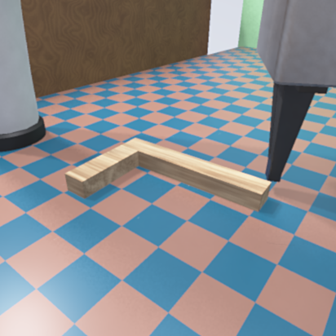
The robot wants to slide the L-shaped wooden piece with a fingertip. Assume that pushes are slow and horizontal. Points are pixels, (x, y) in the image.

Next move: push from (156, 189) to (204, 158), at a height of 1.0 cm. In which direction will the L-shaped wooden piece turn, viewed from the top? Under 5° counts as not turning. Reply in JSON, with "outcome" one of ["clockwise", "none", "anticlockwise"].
{"outcome": "anticlockwise"}
